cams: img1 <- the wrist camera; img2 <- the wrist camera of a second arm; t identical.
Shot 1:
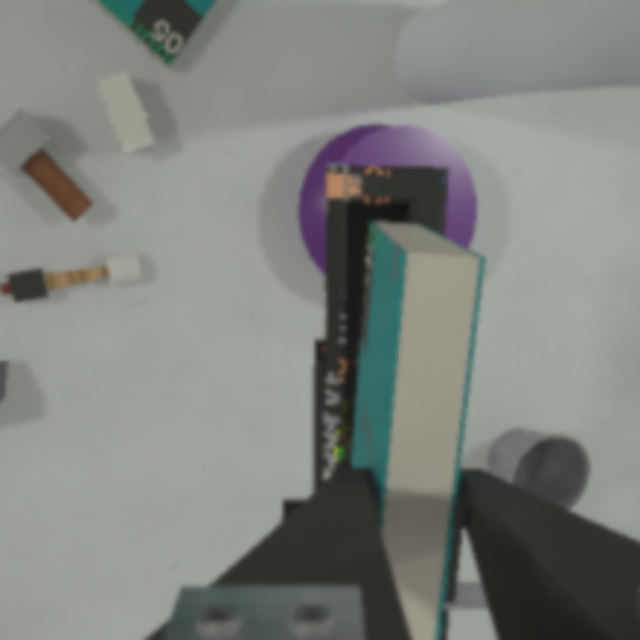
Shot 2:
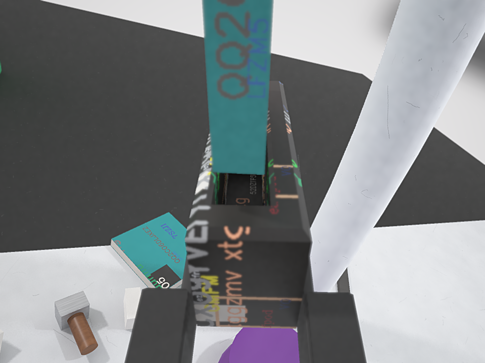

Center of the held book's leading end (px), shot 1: (381, 390)
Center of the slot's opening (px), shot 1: (373, 372)
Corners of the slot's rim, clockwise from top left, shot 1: (346, 202), (410, 203), (397, 520), (342, 520)
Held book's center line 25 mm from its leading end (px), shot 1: (388, 413)
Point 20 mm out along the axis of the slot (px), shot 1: (378, 388)
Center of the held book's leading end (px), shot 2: (249, 105)
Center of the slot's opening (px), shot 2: (244, 127)
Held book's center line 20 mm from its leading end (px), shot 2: (250, 48)
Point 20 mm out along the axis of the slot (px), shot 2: (245, 76)
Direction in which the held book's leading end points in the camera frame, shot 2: [-0.01, 0.80, 0.60]
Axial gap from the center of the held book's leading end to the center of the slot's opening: 10.4 mm
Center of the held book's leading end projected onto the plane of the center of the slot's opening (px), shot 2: (248, 130)
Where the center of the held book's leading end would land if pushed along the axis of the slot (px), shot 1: (379, 382)

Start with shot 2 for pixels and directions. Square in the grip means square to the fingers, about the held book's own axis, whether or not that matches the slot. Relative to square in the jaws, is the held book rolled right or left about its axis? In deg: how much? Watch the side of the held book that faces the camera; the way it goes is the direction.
3° left

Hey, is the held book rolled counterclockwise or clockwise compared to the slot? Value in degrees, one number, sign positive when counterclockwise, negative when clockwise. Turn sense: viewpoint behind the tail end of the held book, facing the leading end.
-3

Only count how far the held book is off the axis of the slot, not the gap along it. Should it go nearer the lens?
No

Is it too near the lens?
Yes
